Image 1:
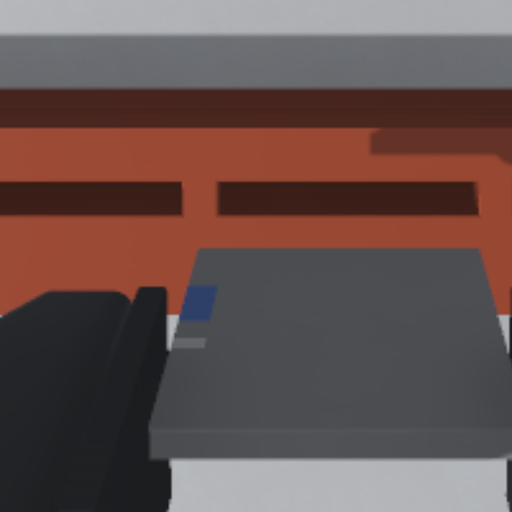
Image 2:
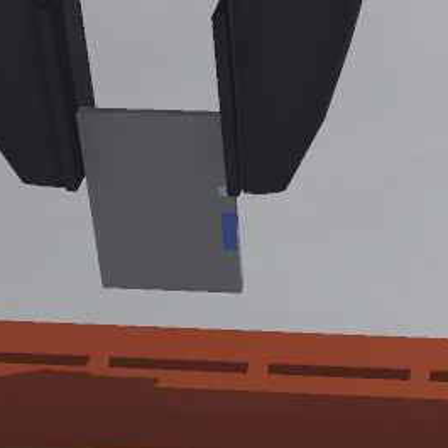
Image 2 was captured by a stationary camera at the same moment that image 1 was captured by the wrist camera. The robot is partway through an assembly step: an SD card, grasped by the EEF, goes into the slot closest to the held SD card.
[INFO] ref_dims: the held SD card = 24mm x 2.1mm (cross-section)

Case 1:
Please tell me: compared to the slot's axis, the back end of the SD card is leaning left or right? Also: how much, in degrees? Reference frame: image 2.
0.0°
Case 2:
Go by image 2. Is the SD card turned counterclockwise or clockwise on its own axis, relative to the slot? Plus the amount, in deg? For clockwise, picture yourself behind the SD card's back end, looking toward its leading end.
0.0°
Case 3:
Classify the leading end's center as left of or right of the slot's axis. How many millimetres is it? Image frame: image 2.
right, 1.0 mm
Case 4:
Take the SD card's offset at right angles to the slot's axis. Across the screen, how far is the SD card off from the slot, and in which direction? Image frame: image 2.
1.0 mm to the right
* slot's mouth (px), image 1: [348, 198]
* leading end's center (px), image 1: [338, 259]
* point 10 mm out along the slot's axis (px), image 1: [349, 234]
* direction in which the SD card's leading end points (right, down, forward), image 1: [0.00, -0.17, 0.99]
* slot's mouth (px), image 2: [176, 364]
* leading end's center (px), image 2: [173, 288]
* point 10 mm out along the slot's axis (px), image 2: [170, 316]
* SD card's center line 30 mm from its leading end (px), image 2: [153, 123]
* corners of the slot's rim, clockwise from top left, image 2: [108, 356], [248, 362], [245, 372], [104, 366]
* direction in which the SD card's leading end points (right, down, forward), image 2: [0.01, 0.77, 0.64]
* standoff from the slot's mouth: 15.5 mm
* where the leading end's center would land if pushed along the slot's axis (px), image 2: [182, 363]
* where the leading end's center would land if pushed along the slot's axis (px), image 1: [338, 200]
